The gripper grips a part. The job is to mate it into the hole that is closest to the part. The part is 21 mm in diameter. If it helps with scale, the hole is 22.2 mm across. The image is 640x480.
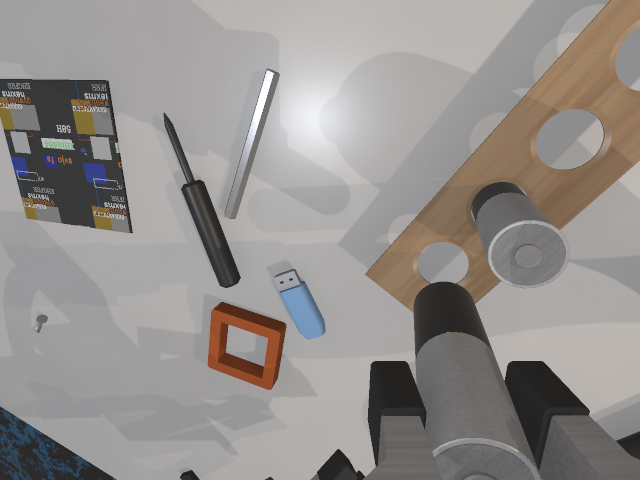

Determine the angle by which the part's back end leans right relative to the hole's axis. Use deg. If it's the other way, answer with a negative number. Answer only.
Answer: 5
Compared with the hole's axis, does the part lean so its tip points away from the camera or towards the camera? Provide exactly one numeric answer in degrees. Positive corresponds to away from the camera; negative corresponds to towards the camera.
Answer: 2
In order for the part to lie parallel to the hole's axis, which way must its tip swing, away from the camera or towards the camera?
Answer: towards
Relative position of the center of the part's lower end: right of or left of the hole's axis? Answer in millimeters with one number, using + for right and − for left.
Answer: 0
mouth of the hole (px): (442, 265)
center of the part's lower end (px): (443, 308)
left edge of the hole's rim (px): (417, 265)
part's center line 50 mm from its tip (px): (463, 407)
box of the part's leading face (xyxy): [413, 281, 474, 333]
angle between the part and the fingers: 13 degrees
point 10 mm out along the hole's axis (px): (442, 274)
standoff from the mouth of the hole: 39 mm
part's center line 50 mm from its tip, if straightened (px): (446, 411)
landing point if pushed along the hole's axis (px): (442, 265)
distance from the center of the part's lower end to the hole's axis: 0 mm
